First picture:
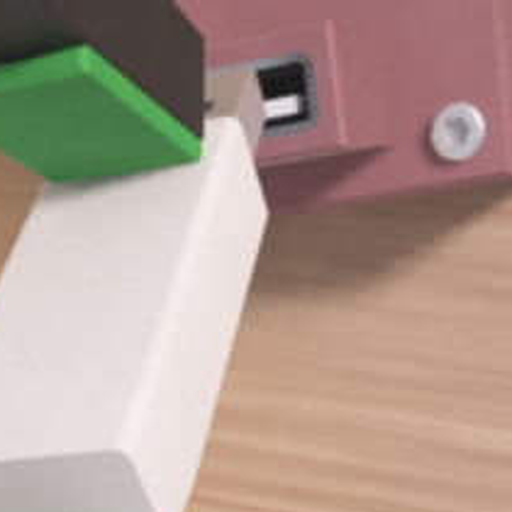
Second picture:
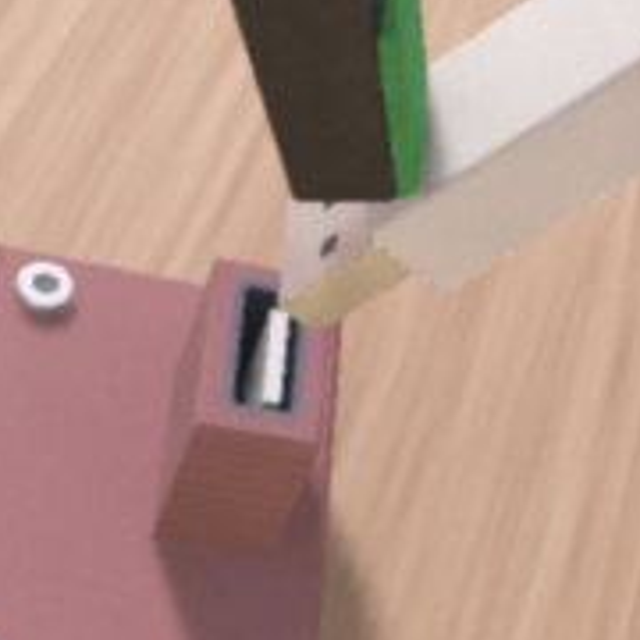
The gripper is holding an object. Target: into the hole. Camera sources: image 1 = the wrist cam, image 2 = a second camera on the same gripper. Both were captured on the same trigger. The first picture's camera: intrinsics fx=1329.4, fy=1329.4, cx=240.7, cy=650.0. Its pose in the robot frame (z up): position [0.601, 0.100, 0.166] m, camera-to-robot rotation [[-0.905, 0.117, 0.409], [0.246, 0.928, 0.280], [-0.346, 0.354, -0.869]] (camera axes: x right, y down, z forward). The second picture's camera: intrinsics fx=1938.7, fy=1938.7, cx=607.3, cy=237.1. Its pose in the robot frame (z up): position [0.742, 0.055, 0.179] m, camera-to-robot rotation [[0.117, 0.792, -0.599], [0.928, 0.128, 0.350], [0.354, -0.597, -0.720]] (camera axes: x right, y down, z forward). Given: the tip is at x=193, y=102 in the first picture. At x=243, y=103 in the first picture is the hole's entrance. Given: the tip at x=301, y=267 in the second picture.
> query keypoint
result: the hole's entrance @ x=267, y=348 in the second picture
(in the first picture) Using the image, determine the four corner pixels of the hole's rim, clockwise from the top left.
x=176, y=86, x=303, y=59, x=311, y=120, x=185, y=144

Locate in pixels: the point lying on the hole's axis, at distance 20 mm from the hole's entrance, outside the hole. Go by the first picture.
x=156, y=102

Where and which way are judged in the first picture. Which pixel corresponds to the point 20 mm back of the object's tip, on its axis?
x=142, y=240

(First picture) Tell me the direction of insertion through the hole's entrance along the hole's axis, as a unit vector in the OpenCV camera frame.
[0.35, -0.35, 0.87]

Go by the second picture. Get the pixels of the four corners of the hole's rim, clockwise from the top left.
x=245, y=285, x=302, y=296, x=291, y=414, x=231, y=403

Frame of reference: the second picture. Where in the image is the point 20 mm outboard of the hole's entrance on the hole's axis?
x=325, y=208

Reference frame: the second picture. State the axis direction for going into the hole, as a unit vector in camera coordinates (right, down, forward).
[-0.35, 0.60, 0.72]

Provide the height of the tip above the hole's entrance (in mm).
12.1

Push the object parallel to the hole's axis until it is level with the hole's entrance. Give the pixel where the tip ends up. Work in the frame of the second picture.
x=267, y=348

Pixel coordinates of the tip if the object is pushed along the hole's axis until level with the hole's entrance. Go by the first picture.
x=242, y=103

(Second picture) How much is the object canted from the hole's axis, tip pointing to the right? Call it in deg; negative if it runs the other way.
-28

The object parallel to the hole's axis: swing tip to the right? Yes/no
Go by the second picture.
yes

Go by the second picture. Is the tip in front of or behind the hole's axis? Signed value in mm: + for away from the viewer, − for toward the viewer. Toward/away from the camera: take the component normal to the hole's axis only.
0.0

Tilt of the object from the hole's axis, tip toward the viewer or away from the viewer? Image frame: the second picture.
toward
